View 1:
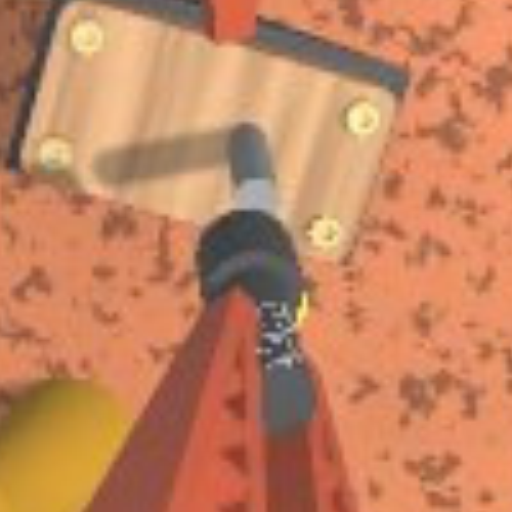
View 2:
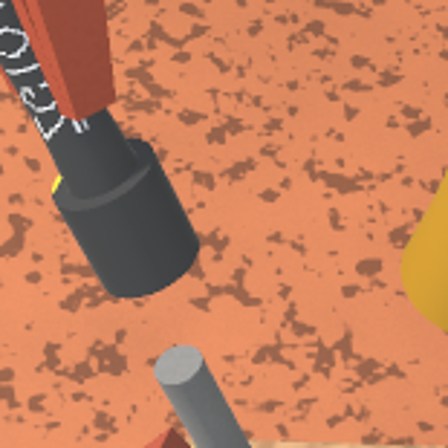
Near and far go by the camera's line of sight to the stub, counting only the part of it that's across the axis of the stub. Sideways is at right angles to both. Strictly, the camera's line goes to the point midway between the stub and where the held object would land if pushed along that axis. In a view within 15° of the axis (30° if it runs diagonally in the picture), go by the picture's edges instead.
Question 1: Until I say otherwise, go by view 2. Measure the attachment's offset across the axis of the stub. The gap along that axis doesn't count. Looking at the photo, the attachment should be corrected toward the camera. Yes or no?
Yes
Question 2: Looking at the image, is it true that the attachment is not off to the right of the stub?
No
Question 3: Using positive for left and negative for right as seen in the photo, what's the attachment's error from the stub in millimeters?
-3.2 mm
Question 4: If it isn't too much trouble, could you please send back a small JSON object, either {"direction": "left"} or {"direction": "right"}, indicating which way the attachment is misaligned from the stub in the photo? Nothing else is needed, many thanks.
{"direction": "right"}
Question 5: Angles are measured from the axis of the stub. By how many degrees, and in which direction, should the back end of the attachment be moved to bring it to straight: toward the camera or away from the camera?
8°, toward the camera
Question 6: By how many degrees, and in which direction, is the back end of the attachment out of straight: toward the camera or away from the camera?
8°, away from the camera
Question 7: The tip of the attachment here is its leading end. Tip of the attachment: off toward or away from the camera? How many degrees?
Toward, 8°
